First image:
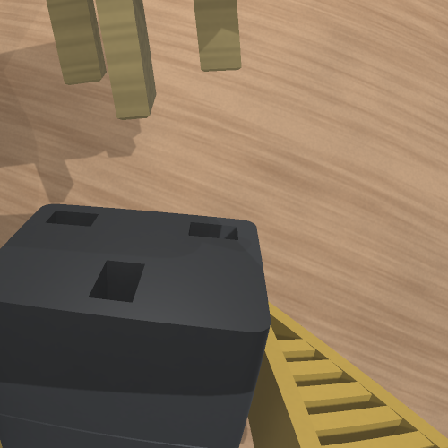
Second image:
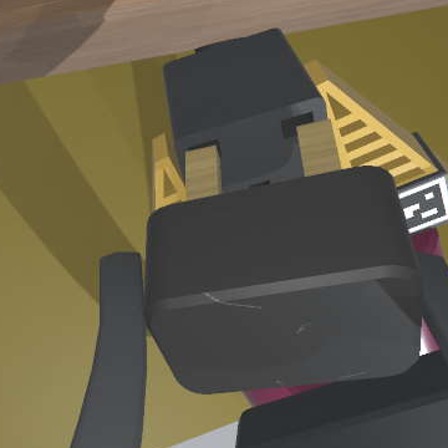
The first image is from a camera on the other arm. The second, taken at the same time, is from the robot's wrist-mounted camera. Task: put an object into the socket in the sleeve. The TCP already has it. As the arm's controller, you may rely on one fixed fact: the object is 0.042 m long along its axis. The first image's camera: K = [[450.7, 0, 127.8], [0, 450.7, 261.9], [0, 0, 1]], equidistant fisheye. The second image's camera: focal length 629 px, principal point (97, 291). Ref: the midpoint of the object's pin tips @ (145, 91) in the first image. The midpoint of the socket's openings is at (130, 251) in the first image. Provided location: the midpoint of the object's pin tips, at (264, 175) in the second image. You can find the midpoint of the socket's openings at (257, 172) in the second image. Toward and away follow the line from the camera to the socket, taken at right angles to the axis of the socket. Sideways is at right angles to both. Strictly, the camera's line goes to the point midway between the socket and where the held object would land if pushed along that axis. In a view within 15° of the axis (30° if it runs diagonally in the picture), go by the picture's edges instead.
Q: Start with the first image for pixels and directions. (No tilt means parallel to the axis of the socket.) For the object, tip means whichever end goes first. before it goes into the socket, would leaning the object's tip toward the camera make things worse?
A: no
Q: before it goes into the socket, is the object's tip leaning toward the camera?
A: no
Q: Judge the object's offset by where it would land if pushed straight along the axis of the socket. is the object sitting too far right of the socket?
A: yes
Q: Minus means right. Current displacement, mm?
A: -2 mm
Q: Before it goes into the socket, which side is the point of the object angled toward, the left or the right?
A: It's angled toward the right.
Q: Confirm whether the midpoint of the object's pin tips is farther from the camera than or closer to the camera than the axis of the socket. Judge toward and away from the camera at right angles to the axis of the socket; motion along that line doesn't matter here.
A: Farther
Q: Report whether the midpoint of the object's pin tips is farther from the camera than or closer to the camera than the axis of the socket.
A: Farther
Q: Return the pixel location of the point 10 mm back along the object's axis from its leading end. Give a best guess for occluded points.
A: (134, 23)
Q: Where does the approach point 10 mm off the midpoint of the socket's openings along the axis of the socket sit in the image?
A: (131, 180)
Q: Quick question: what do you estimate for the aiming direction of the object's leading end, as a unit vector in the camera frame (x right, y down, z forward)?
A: [0.15, 0.77, 0.62]
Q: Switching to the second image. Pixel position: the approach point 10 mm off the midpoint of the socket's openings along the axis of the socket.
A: (264, 194)
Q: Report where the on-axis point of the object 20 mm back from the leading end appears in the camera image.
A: (272, 247)
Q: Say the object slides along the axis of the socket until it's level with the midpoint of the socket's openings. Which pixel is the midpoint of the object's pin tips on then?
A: (248, 132)
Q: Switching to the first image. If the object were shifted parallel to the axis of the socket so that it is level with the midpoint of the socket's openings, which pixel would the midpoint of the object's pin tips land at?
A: (142, 219)
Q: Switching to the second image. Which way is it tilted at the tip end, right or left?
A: right
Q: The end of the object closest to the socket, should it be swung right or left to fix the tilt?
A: It should be swung left.
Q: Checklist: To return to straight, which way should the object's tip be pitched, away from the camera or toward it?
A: The tip should be pitched 11.0° away from the camera.
